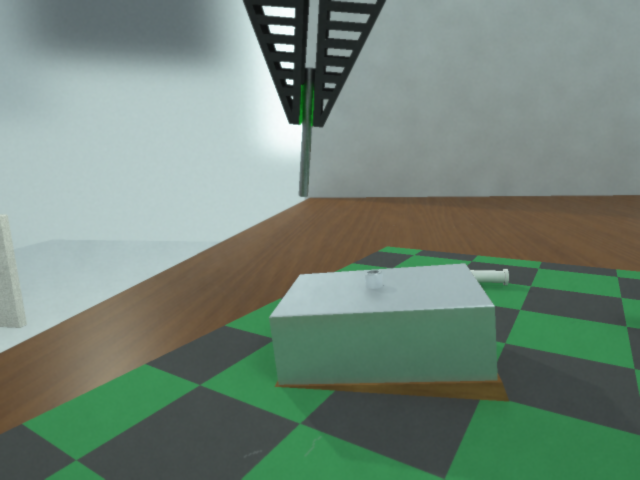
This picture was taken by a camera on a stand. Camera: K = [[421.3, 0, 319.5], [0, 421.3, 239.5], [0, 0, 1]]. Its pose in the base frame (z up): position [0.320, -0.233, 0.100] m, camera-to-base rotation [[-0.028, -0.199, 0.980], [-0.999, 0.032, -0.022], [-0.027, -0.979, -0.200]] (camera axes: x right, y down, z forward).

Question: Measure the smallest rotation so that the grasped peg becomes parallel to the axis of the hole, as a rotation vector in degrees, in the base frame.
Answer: [-10, 17, -1]
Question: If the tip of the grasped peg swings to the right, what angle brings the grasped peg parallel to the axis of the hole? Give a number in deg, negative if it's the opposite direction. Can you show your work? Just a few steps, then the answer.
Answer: Tip at (303,195)
50 mm back along its center line: (309,92)
If it were straight, that would be at (290,92)
The difference has a component of 19.6 px to the right
At about 2.13 px/mm, that's 19.6 / 2.13 = 9.2 mm
Its tail end leans asin(9.2 / 50) = 11° that way, so its tip points to the left
Final answer: 11
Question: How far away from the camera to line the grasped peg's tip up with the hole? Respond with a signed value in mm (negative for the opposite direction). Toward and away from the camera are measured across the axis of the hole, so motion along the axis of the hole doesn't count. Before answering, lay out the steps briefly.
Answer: Tip at (303,195), hole at (373,272)
Gap along the axis ≈ 39.2 mm
Pushed straight in, it lands at (312,269)
Its miss has a component of 8.5 px further from the camera
Scale that way ≈ 0.52 px/mm
Offset = 8.5 / 0.52 = 16.3 mm
Final answer: -16.3
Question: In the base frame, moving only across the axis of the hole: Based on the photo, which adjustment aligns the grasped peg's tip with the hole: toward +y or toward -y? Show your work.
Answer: Move to the right ≈ 30.3 mm, along [-0.05, -1.00, 0.09]
Move further from the camera ≈ -16.3 mm, along [1.00, -0.05, -0.01]
y: 30.3 × -1.0 + -16.3 × -0.05 = -29.5 mm
Final answer: -y
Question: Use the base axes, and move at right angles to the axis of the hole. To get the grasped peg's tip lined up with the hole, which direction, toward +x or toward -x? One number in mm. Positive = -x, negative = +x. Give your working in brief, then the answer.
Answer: Move to the right ≈ 30.3 mm, along [-0.05, -1.00, 0.09]
Move further from the camera ≈ -16.3 mm, along [1.00, -0.05, -0.01]
x: 30.3 × -0.05 + -16.3 × 1.0 = -17.8 mm
Final answer: 17.8
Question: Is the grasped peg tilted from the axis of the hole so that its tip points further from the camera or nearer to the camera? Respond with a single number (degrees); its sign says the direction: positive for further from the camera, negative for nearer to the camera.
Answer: 17
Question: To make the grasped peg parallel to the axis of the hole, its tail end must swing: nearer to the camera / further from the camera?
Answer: further
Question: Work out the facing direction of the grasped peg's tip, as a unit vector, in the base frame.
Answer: [0.28, 0.09, -0.96]
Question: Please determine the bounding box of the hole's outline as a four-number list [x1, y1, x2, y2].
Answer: [367, 270, 379, 273]
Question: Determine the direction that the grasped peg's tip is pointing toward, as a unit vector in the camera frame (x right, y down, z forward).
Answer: [-0.07, 0.89, 0.46]
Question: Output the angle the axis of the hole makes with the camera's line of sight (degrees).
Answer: 74 deg
